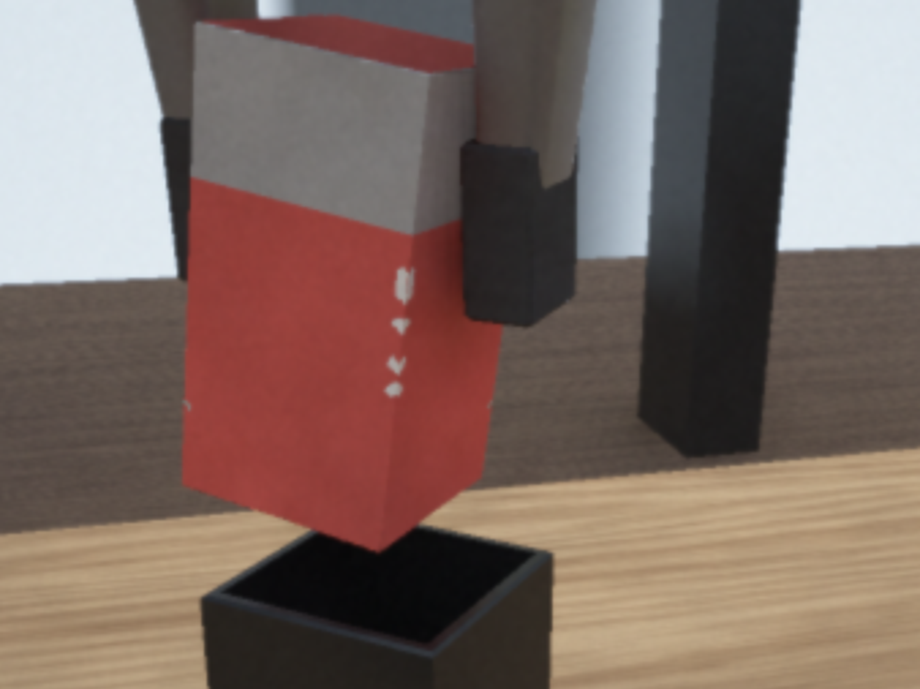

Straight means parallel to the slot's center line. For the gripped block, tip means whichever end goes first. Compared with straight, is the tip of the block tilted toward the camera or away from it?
The tip is tilted 4° away from the camera.
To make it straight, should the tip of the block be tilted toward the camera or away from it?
The tip should be tilted 4° toward the camera.
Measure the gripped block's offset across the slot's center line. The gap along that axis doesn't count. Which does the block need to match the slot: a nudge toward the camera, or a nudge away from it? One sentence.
It needs a nudge toward the camera.
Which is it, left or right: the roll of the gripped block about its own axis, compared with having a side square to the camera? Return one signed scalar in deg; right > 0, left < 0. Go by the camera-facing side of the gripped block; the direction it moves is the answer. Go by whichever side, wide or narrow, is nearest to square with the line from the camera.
-29
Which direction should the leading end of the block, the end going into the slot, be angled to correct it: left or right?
right
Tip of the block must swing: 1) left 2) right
2
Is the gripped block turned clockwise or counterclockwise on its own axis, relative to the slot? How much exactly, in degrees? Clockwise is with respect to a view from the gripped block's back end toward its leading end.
counterclockwise, 2°
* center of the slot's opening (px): (384, 571)
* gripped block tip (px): (338, 482)
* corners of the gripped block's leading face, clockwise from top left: (181, 485), (303, 422), (481, 478), (379, 553)
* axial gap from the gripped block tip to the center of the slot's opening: 7.8 mm
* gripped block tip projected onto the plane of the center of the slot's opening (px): (341, 548)
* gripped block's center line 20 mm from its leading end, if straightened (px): (330, 298)
